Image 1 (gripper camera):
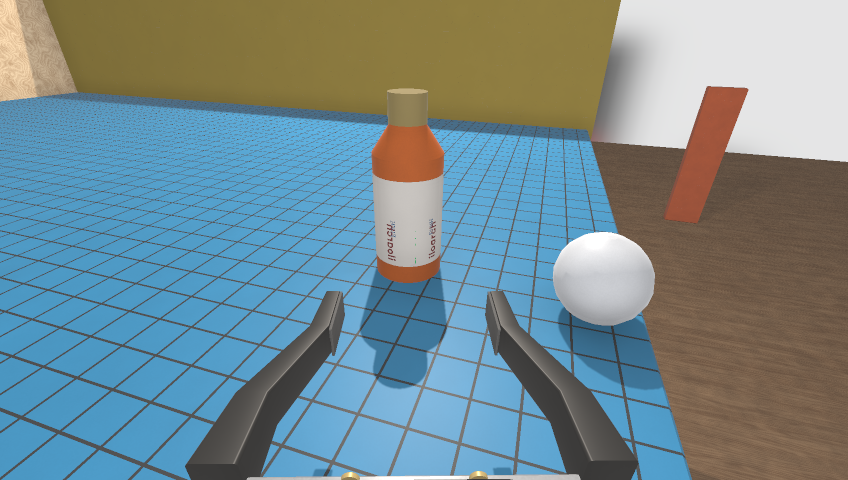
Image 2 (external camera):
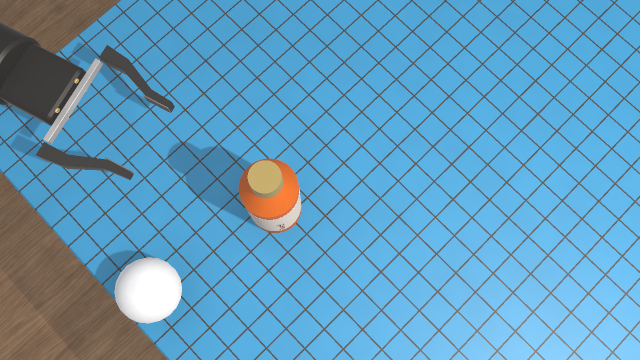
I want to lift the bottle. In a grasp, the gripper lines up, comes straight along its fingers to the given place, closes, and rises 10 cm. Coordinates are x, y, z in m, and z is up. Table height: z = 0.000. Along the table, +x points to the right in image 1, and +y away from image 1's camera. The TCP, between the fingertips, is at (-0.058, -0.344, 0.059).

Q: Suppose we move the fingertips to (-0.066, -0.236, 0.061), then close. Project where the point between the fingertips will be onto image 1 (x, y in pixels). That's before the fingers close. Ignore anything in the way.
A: (408, 209)

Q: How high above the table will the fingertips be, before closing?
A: 0.061 m

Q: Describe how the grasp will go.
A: It slips out as the fingers close.

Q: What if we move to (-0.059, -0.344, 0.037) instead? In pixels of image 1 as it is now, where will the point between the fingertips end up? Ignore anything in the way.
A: (413, 338)

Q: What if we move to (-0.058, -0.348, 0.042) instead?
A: (415, 334)

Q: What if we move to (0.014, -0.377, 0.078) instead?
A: (598, 317)

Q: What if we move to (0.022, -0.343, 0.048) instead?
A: (575, 320)

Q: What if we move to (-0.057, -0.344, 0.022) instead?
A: (417, 358)

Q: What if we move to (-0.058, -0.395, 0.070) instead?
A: (412, 365)
